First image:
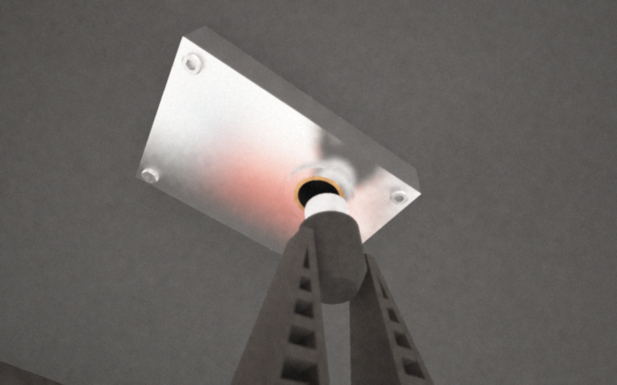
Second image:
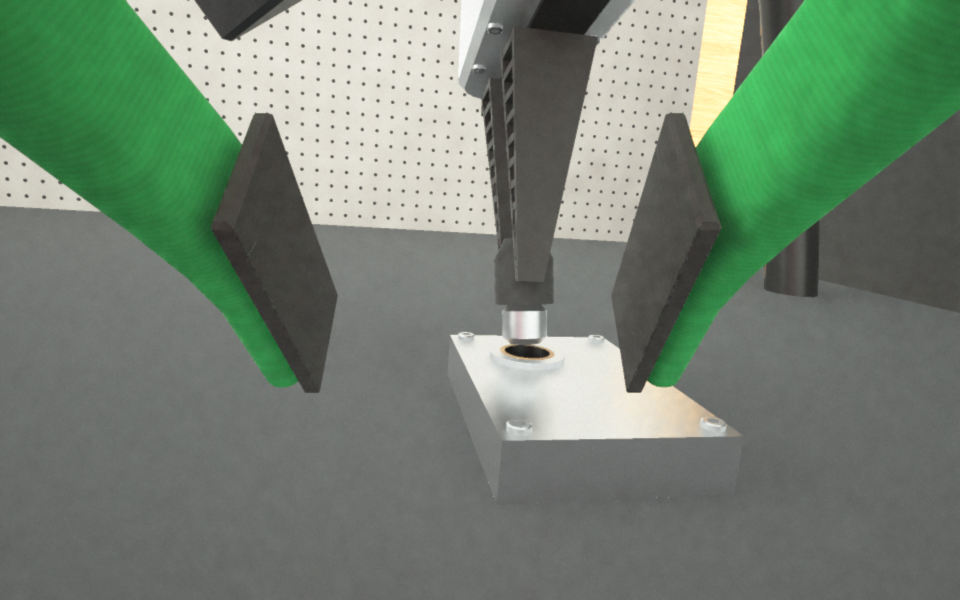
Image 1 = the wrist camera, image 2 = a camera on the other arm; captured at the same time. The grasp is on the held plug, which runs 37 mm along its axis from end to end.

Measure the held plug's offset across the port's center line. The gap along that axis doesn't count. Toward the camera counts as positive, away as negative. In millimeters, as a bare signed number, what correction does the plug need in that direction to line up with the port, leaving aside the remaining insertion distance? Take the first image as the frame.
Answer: 1.5

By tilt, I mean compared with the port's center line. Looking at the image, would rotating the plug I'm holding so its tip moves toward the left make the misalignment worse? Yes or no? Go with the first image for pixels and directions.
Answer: Yes

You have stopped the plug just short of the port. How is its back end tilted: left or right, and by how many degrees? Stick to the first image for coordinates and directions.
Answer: Right, 10°

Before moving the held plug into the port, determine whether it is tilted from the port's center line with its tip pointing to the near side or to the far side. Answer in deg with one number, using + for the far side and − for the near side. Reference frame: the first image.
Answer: -1
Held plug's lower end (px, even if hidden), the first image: (326, 205)
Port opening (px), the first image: (318, 197)
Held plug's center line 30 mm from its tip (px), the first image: (332, 271)
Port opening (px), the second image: (527, 351)
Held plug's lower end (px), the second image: (524, 342)
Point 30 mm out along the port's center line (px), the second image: (534, 266)
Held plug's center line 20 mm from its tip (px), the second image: (524, 286)
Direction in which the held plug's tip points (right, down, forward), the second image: [0.02, 1.00, 0.05]
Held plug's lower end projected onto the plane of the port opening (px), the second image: (524, 348)
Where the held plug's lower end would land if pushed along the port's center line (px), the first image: (326, 201)
